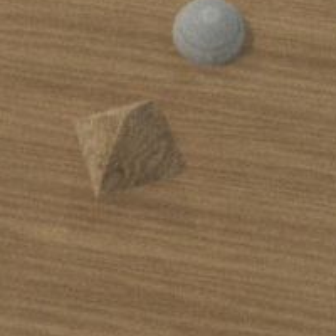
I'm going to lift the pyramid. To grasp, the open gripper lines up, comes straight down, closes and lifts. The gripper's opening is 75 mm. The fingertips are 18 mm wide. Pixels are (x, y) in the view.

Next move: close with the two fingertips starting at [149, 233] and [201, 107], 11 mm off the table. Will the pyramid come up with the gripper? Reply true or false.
false
